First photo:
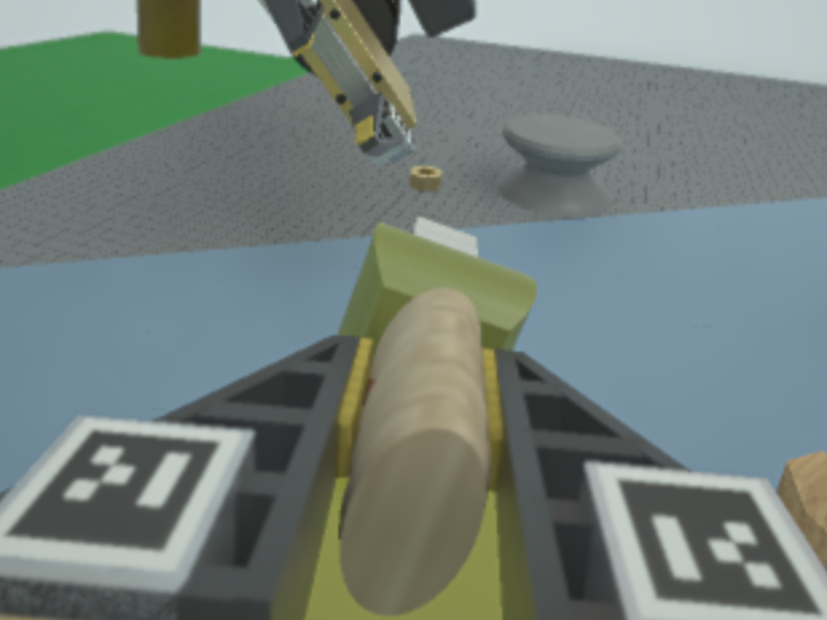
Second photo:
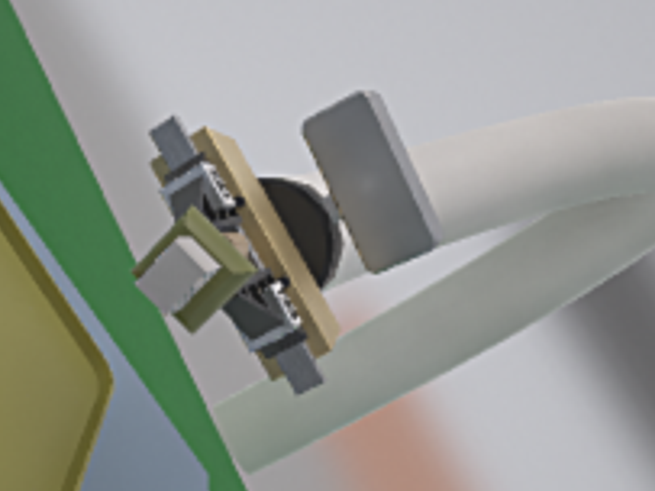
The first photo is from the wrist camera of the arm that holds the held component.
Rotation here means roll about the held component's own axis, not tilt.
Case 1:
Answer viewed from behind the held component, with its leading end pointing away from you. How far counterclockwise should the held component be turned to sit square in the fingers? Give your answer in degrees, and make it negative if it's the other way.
16

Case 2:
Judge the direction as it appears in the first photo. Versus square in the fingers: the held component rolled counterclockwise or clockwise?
clockwise

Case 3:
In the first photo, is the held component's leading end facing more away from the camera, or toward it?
away

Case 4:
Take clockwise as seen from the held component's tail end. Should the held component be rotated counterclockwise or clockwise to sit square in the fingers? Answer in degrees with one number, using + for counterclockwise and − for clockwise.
16

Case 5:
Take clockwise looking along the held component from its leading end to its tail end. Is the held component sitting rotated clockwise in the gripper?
no
